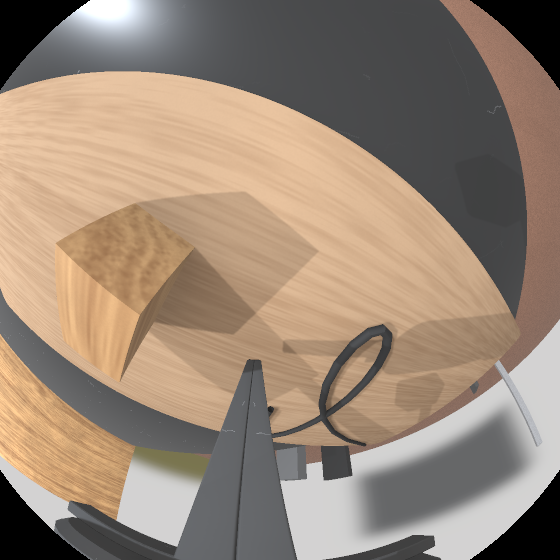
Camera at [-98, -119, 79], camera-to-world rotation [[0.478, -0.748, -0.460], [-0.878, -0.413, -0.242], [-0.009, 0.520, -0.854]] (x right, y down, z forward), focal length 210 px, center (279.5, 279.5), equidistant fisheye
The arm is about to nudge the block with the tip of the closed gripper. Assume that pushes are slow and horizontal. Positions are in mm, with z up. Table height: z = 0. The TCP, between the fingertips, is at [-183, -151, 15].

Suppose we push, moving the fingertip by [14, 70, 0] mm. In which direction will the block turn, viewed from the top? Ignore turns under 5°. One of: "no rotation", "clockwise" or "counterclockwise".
no rotation

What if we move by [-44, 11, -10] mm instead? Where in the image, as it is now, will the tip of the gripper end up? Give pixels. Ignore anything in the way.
[215, 378]
